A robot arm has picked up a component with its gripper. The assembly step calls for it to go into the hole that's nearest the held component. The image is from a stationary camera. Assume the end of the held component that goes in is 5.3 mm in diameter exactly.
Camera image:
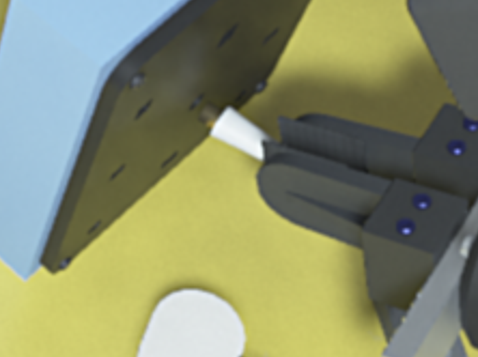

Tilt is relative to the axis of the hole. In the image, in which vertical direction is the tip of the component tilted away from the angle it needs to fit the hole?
Down
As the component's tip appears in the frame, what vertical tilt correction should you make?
Tip tilted up
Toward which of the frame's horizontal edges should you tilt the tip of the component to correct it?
Toward the top edge
